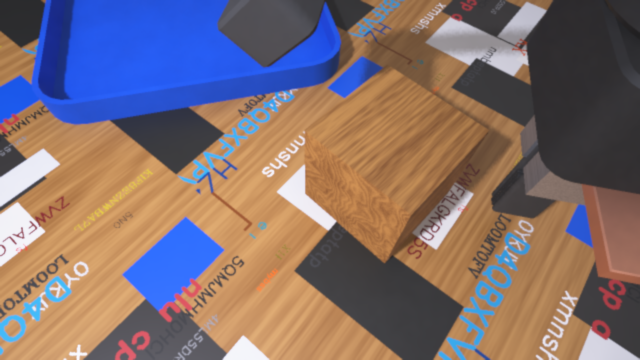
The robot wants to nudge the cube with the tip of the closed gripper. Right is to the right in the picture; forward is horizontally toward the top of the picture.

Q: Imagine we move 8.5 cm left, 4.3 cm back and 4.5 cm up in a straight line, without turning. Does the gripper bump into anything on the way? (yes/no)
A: yes
